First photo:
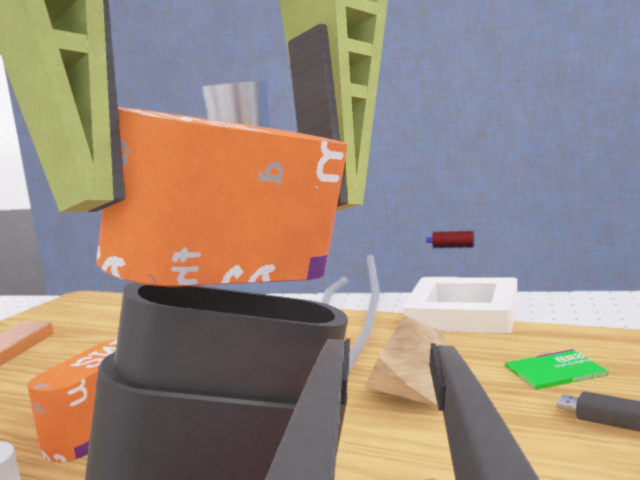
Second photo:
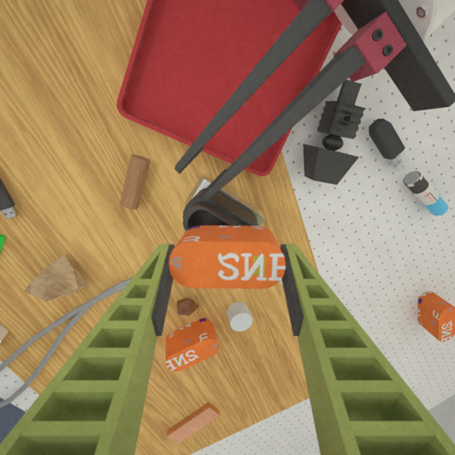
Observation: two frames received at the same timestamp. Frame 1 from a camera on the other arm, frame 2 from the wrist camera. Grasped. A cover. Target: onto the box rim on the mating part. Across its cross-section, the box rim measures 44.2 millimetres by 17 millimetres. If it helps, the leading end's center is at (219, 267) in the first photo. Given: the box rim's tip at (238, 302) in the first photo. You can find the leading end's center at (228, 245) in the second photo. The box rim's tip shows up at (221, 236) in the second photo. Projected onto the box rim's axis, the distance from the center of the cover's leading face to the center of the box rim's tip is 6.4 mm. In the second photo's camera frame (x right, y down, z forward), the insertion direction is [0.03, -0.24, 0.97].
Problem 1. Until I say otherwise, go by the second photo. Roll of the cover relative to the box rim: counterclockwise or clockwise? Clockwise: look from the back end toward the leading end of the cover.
Counterclockwise

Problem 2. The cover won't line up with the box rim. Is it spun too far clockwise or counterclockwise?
It's spun 33° too far counterclockwise.

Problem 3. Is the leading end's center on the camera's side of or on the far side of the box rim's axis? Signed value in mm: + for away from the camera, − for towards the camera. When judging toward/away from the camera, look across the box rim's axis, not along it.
2.3

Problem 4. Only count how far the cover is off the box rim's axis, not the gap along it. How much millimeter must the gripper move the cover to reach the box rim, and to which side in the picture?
4.1 mm to the left
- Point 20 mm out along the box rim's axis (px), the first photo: (254, 203)
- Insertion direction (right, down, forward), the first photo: [-0.17, 0.97, 0.18]
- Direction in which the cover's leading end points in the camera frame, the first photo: [-0.17, 0.97, 0.18]
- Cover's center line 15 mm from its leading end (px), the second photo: (227, 255)
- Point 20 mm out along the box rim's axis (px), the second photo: (219, 248)
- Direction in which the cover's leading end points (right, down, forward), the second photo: [0.03, -0.24, 0.97]
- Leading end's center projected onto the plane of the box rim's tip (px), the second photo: (228, 241)
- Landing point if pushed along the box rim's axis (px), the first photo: (214, 299)
